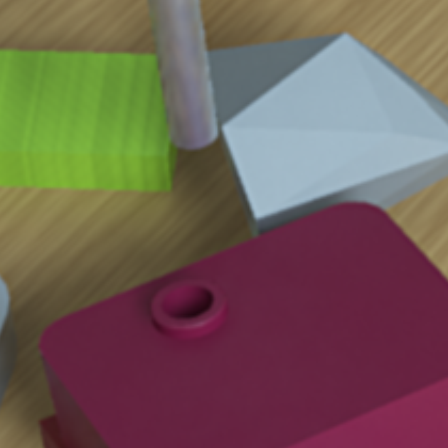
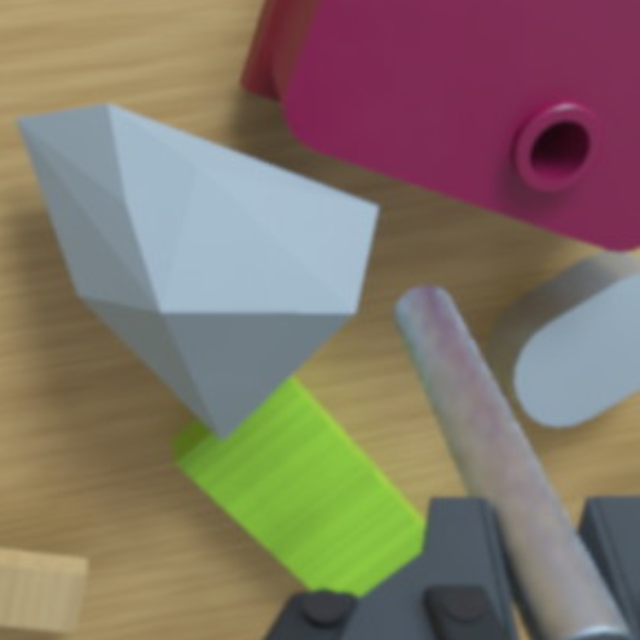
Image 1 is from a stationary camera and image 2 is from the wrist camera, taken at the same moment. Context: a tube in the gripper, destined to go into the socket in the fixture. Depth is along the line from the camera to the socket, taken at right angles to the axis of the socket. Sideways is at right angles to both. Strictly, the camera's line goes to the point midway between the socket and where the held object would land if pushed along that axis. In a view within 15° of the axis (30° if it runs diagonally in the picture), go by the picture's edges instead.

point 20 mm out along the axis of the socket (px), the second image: (601,200)
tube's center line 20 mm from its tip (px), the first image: (181,57)
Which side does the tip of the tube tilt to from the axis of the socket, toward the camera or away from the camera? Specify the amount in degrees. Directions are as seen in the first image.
away, 2°
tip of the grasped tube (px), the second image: (423,312)
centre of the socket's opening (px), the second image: (559,150)
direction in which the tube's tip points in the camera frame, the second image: [-0.12, -0.61, 0.78]
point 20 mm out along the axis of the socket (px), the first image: (172,225)
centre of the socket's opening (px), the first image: (187,302)
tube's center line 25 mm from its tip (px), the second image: (460,391)
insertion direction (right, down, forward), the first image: [0.11, 0.75, 0.66]
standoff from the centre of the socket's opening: 18.2 mm
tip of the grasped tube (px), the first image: (193,133)
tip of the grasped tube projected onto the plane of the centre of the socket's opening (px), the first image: (206,202)
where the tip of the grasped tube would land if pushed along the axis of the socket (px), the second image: (401,261)
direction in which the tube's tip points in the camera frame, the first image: [0.07, 0.73, 0.68]
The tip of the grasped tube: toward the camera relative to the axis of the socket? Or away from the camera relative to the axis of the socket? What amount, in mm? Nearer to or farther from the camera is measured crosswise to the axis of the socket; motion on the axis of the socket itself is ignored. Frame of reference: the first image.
away, 32.6 mm
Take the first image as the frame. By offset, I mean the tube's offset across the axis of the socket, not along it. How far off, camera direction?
32.6 mm too far from the camera.
